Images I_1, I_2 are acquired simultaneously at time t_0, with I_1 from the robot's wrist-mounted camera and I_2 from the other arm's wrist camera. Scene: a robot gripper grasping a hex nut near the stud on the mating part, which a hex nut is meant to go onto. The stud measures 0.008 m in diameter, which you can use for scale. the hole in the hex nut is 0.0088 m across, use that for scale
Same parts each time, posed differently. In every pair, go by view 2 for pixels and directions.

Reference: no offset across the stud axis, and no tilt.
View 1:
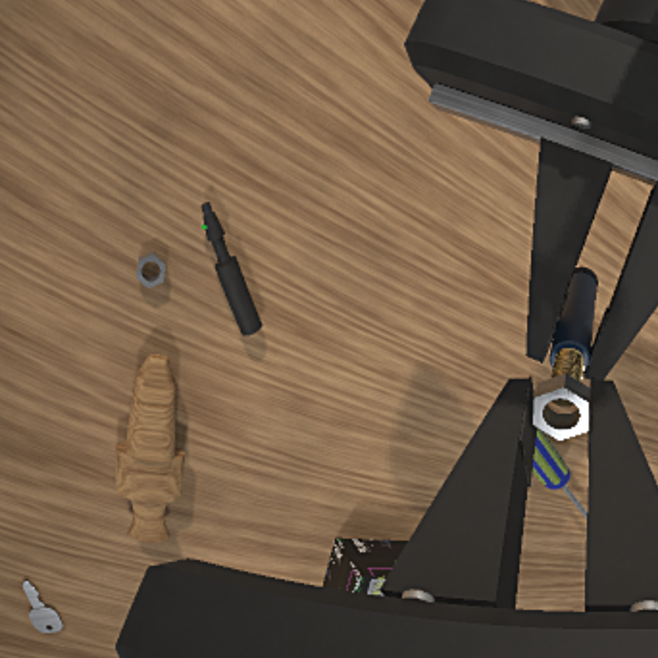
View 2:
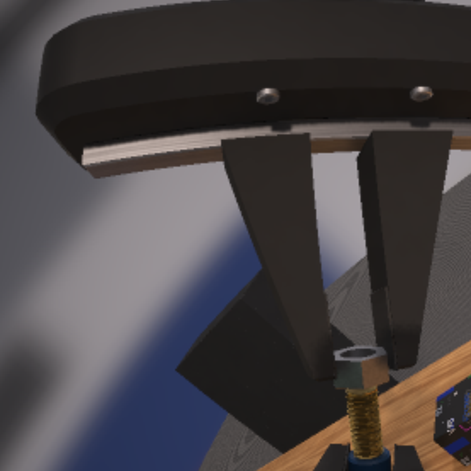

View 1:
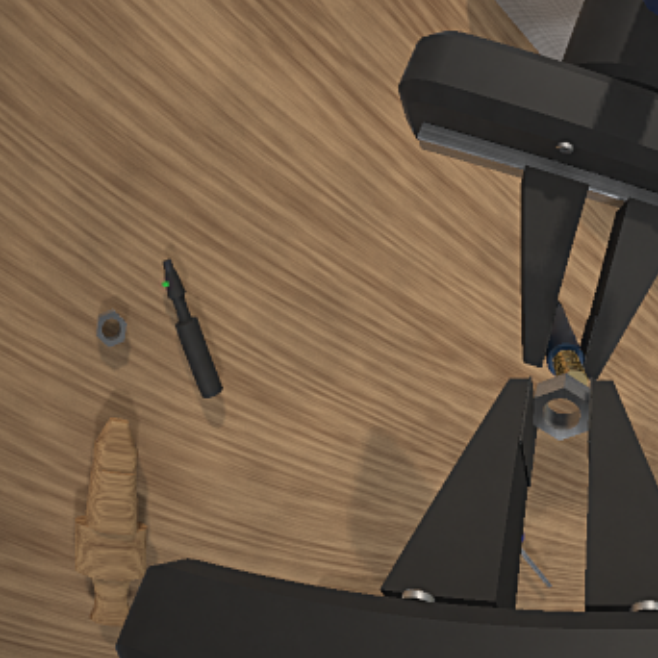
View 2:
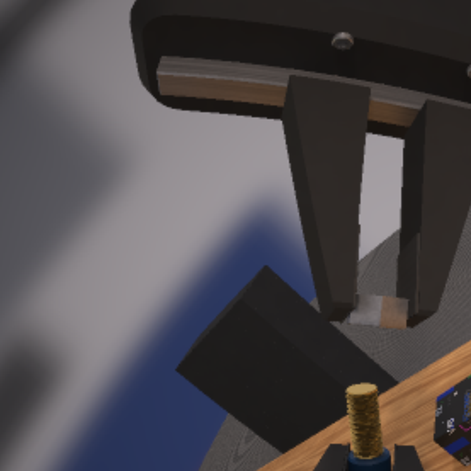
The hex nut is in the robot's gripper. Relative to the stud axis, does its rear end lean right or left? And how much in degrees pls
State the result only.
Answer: 10 deg right
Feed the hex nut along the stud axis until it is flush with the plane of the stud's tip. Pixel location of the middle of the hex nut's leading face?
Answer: (381, 388)
